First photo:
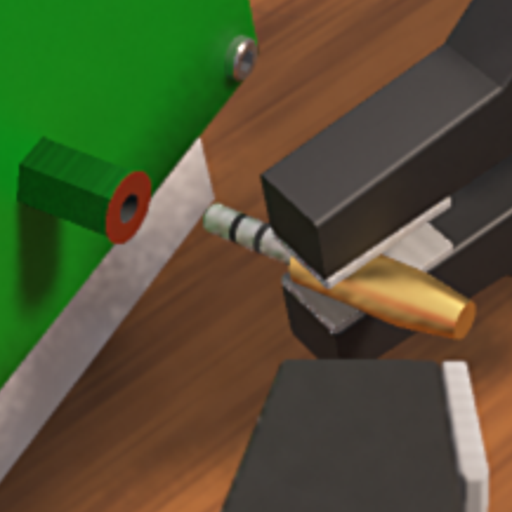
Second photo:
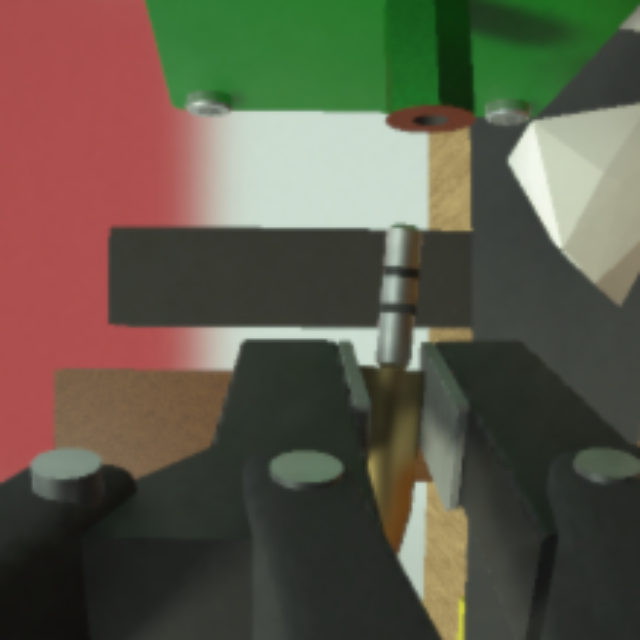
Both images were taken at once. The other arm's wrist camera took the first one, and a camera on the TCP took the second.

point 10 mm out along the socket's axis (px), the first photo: (199, 235)
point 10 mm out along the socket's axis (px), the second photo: (433, 215)
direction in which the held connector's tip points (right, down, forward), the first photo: [-0.83, -0.36, 0.43]
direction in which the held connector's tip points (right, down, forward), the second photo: [0.10, -1.00, 0.01]
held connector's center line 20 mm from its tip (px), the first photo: (350, 274)

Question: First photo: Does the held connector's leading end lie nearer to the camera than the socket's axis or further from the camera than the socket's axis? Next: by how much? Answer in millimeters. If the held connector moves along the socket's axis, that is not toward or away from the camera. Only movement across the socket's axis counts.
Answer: 2 mm nearer

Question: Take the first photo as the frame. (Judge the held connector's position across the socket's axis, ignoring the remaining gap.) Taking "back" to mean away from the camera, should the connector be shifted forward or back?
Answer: back
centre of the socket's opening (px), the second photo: (430, 119)

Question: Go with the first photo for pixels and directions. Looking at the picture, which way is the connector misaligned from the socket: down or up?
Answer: Up

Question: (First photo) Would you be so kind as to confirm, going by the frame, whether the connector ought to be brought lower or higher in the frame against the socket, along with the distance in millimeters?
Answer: Lower, 3 mm
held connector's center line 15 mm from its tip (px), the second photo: (391, 378)
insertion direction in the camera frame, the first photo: [-0.88, -0.35, 0.32]
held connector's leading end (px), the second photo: (405, 225)
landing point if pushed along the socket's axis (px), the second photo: (402, 115)
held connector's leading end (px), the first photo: (209, 216)
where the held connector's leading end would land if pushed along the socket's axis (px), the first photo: (128, 185)
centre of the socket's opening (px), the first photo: (128, 207)

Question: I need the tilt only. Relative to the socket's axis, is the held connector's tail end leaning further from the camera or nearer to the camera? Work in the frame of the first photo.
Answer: nearer

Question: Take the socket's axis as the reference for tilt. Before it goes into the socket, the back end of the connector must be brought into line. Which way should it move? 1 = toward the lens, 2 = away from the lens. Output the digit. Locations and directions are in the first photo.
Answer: 2

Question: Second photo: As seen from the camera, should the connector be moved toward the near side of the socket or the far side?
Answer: far

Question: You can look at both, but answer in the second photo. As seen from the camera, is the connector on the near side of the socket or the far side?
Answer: near
